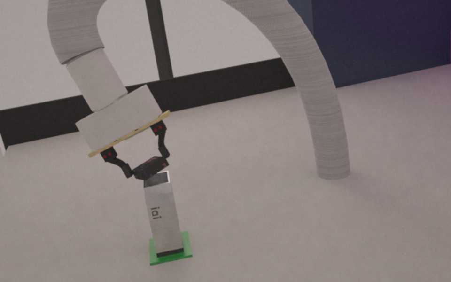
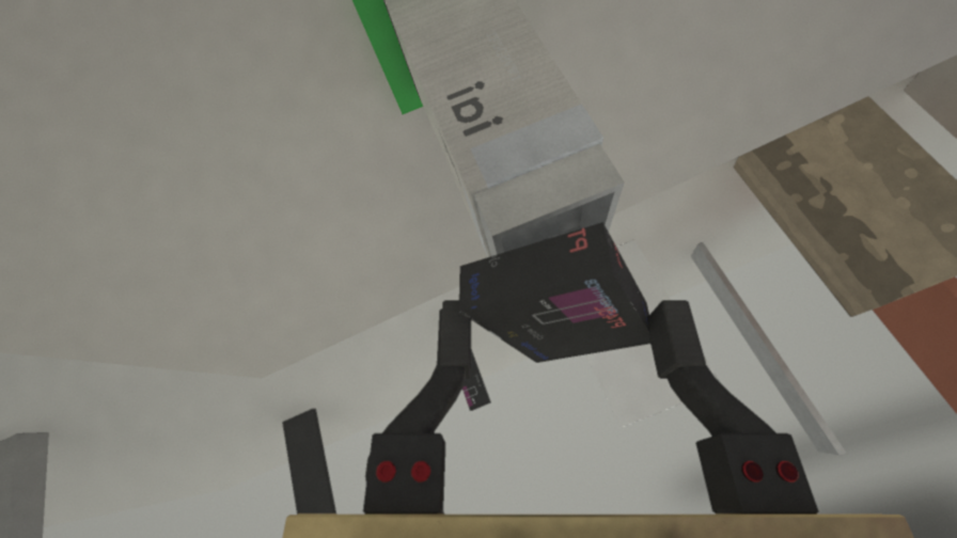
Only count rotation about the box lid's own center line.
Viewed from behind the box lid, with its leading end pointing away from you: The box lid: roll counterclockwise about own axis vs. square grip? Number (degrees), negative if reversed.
+30
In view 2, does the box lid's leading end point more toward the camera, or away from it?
Away
